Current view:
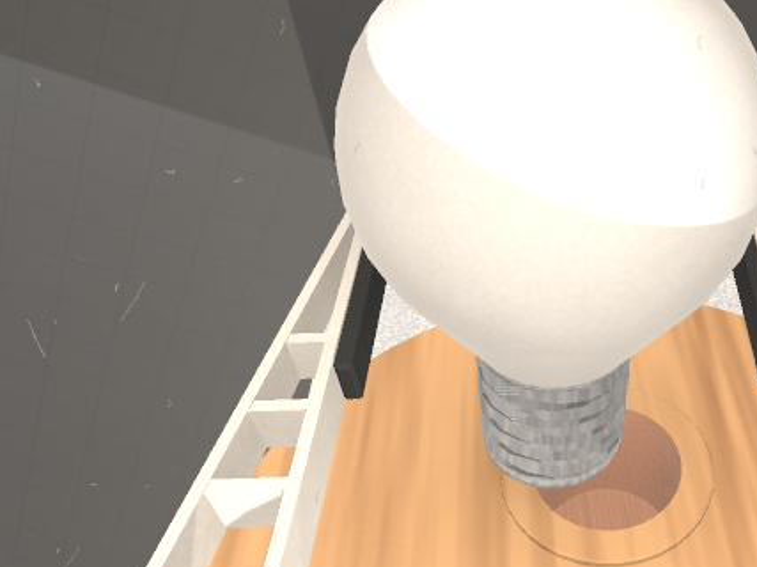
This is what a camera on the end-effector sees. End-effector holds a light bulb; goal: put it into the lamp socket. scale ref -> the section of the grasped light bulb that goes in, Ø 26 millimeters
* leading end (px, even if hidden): [552, 432]
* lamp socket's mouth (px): [606, 463]
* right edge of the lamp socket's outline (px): [681, 461]
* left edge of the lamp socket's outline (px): [532, 466]
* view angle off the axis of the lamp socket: 37°
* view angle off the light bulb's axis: 40°
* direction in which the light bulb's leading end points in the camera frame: [-0.03, 0.80, 0.60]
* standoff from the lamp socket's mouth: 1.7 mm
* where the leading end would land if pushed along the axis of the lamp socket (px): [552, 438]
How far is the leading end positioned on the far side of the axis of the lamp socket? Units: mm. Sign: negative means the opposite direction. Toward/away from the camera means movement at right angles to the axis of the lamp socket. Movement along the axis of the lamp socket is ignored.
6.0
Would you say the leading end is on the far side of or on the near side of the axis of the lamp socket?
far side
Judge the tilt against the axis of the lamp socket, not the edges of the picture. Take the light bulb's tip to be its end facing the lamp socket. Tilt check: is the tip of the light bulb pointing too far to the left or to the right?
left
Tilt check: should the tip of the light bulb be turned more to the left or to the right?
right
